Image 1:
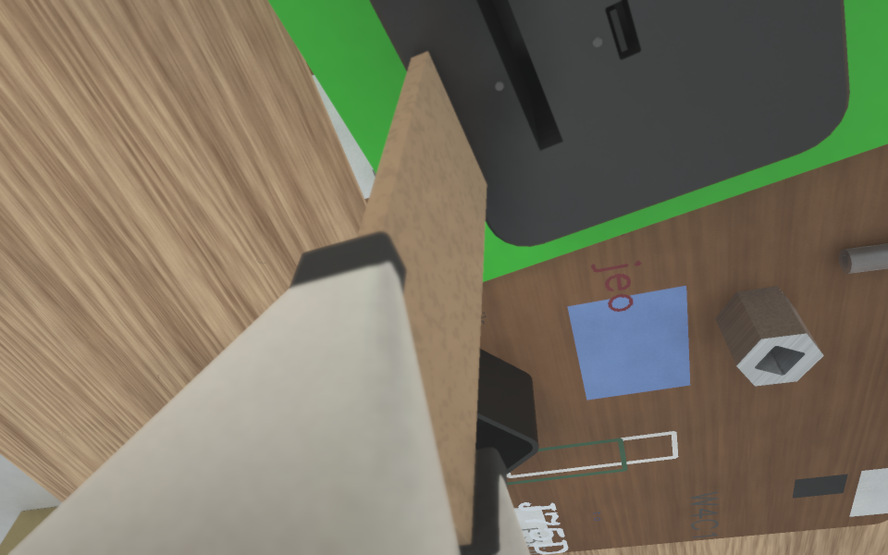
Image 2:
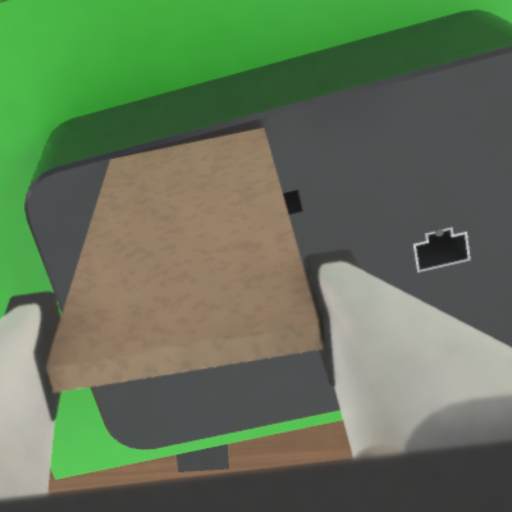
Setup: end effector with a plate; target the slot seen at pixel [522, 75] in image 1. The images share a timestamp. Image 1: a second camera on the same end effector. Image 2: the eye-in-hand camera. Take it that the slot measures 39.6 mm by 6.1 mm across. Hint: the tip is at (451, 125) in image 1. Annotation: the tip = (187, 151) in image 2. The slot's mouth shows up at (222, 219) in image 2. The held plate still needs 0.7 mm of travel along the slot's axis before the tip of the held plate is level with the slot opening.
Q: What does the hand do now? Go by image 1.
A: Tilt the plate's tail end 2° right and 2° closer to the camera, pivoting on its tip. Roll it 3° counterclockwise, as seen from its tail end. Move the plate 17.3 mm right and 11.0 mm closer to the camera. Then slide it straight in.

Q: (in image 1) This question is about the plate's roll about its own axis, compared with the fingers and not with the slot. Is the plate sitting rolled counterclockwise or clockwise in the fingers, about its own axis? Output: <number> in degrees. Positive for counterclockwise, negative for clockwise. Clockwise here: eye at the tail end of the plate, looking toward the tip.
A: 3
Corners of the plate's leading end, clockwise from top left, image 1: (411, 57), (428, 50), (486, 183), (472, 188)
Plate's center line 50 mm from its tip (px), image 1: (433, 255)
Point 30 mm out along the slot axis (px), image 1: (532, 133)
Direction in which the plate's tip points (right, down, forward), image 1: [0.08, -0.67, 0.74]
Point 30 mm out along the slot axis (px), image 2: (231, 276)
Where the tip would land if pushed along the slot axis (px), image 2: (187, 150)
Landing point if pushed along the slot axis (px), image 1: (451, 123)
